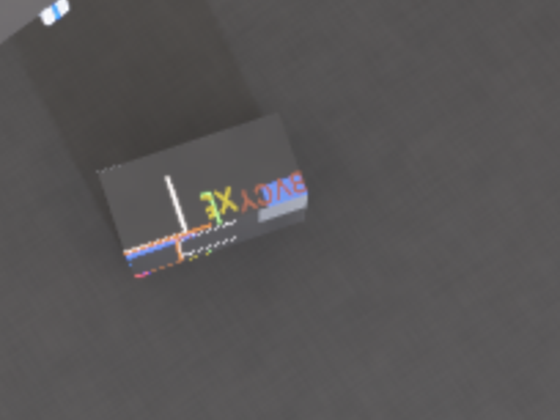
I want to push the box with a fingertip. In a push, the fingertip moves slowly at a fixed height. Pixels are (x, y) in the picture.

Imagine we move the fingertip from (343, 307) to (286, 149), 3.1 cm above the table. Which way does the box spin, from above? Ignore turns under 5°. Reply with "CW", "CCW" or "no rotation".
CCW
